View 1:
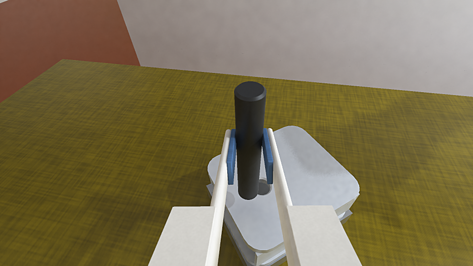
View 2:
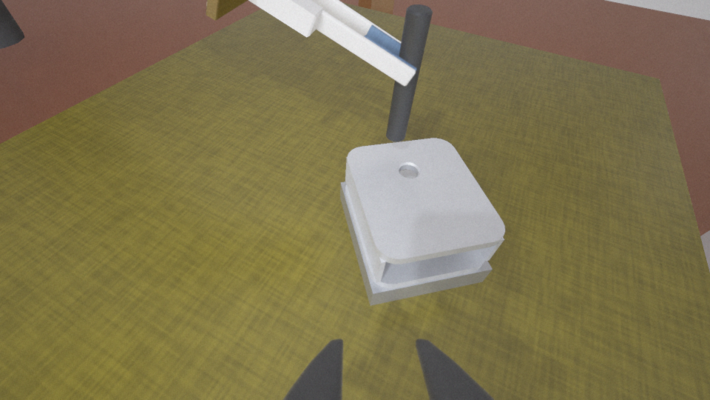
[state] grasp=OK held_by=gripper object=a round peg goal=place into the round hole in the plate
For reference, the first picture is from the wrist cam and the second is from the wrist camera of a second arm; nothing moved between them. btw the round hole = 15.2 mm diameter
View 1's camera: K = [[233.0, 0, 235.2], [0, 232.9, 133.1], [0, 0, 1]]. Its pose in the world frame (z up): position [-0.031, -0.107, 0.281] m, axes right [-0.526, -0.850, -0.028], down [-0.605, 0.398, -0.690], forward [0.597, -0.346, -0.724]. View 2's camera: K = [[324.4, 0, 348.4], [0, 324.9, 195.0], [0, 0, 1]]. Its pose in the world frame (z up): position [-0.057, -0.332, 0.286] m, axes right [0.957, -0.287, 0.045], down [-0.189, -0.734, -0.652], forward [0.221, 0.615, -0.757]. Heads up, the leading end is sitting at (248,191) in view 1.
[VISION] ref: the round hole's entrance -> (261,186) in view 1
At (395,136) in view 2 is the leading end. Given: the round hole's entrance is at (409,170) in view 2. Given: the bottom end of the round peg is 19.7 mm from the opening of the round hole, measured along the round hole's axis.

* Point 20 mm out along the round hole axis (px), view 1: (262,172)
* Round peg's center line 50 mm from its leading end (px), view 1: (249,146)
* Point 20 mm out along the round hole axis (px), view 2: (414,150)
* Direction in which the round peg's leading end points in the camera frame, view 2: [-0.04, 0.65, 0.76]
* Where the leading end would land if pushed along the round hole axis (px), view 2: (391,156)
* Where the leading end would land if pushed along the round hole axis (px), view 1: (247,204)

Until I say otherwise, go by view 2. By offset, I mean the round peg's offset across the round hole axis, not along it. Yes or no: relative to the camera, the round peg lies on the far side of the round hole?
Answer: Yes

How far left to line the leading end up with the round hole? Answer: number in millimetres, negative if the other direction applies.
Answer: -15.9

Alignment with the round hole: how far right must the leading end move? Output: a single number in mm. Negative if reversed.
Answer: 15.9

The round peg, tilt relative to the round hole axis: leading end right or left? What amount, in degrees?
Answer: 0 degrees

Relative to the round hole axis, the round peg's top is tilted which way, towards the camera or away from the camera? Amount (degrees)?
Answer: 0 degrees

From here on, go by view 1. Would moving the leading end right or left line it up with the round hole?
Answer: Right
